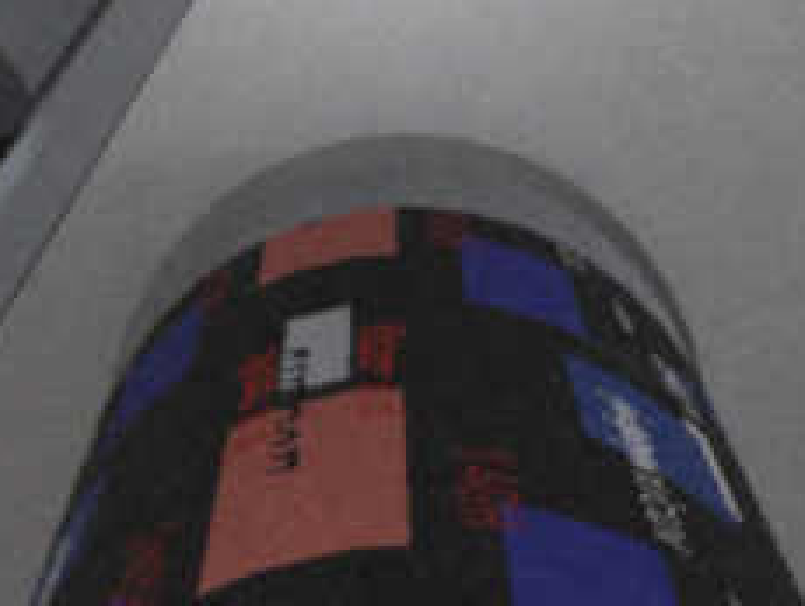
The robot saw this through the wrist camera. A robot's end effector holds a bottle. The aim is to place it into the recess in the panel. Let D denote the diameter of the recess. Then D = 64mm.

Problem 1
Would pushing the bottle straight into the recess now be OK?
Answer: Yes. It's lined up and straight, so guide it straight in.
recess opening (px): [407, 429]
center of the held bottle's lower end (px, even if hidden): [405, 453]
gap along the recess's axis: 6.6 mm
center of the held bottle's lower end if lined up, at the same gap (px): [408, 453]
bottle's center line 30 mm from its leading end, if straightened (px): [409, 581]
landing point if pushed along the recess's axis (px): [404, 429]
